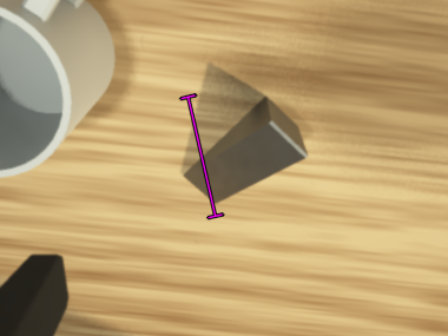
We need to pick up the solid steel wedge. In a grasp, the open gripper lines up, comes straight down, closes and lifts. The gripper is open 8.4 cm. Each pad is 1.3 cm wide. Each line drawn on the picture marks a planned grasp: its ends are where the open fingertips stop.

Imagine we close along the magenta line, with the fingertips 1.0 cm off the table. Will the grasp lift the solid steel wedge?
No
